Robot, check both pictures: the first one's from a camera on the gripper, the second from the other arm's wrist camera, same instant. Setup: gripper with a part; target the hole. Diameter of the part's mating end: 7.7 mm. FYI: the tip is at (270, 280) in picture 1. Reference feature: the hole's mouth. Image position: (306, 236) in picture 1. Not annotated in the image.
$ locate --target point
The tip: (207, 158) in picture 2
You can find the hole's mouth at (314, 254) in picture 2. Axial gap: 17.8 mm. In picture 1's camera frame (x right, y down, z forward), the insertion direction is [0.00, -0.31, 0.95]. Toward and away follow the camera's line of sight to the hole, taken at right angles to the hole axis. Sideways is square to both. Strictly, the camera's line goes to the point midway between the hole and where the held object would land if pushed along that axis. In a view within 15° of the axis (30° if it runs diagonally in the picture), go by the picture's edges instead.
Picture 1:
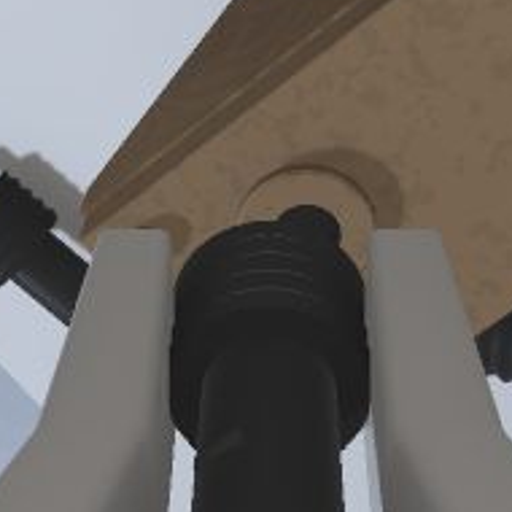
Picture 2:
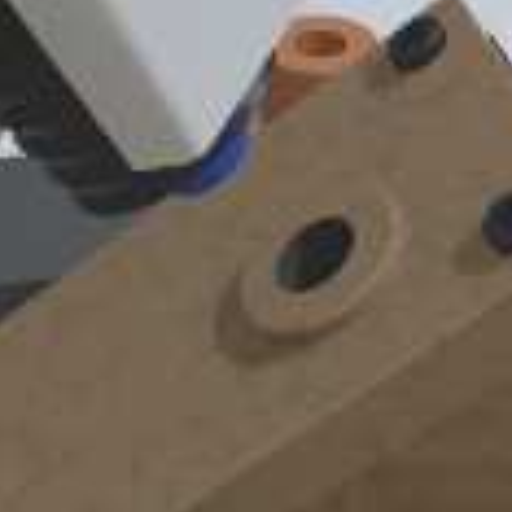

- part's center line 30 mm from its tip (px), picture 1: (268, 479)
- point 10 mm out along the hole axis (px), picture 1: (309, 281)
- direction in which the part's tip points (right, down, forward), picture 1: [0.01, -0.32, 0.95]
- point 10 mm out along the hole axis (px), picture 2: (248, 180)
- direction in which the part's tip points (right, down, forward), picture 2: [0.55, 0.51, 0.66]
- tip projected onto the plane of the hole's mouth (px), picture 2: (334, 296)
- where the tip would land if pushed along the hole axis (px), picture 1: (269, 199)
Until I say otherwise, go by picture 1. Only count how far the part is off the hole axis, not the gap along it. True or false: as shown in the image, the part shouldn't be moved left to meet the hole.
True
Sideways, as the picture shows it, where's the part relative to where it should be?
Too far left
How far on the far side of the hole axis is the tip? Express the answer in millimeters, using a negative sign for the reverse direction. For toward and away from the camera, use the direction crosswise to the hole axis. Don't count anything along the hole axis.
-5
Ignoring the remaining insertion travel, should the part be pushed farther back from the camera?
Yes.
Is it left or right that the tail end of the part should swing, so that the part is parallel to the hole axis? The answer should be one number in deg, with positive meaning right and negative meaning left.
0.3
